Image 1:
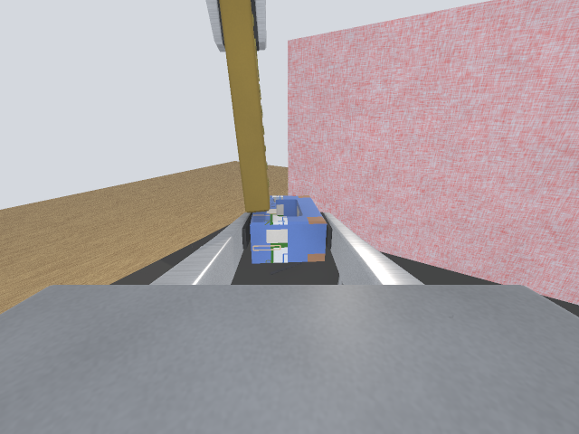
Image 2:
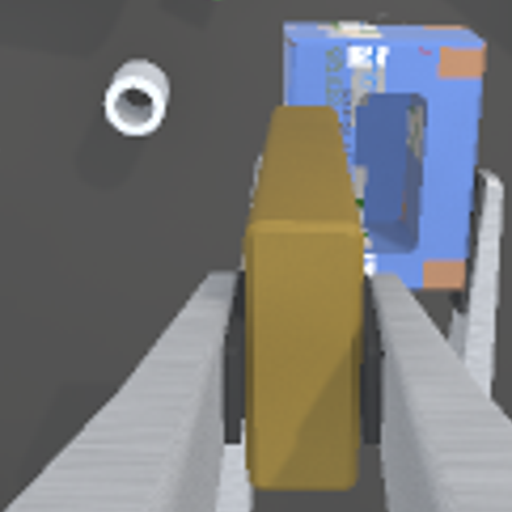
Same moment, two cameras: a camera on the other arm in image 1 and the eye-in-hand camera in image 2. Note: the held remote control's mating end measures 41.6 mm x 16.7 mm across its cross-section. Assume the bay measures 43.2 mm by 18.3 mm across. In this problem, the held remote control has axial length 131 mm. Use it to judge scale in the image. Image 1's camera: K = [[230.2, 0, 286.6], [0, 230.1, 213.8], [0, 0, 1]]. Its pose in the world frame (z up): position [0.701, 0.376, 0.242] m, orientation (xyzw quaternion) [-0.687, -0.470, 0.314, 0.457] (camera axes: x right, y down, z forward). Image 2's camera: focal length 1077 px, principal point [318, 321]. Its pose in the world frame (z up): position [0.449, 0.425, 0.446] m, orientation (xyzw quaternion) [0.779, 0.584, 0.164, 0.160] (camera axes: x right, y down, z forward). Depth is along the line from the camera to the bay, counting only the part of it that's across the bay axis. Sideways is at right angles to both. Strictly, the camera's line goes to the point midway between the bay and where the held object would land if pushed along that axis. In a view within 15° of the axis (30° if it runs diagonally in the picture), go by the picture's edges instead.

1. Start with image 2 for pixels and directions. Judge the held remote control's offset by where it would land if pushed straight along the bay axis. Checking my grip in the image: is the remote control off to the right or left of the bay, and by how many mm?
Left, 21.3 mm
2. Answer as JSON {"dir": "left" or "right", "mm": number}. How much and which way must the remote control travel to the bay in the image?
{"dir": "right", "mm": 21.3}
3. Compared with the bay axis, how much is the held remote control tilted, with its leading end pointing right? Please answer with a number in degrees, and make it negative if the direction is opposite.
2
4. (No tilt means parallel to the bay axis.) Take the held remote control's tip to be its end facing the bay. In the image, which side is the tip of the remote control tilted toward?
Right
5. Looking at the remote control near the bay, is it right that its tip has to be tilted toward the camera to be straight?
Yes
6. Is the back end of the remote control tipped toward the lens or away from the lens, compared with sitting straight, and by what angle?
Toward the lens, 6°
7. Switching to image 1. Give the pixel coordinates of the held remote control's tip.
[258, 205]
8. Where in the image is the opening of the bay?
[287, 206]
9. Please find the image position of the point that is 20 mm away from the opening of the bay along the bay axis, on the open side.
[288, 181]
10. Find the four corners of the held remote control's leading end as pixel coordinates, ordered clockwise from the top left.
[251, 201], [268, 199], [268, 211], [247, 213]
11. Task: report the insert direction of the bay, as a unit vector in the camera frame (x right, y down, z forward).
[0.00, 0.94, 0.33]
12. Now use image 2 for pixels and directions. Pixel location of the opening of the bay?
[388, 176]
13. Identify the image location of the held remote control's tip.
[304, 186]
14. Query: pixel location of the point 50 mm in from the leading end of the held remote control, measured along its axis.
[304, 232]
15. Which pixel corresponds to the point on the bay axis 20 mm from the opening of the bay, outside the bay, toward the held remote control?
[399, 197]
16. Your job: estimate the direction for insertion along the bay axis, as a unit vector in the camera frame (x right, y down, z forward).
[-0.08, -0.39, 0.92]
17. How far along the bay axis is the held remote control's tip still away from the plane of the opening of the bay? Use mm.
2.1 mm
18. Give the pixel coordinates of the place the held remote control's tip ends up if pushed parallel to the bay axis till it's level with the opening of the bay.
[303, 184]
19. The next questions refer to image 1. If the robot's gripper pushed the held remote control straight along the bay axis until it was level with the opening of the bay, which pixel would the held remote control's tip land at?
[259, 208]
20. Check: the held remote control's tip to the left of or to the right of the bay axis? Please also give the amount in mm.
Left, 22.0 mm
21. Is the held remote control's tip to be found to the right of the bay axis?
No
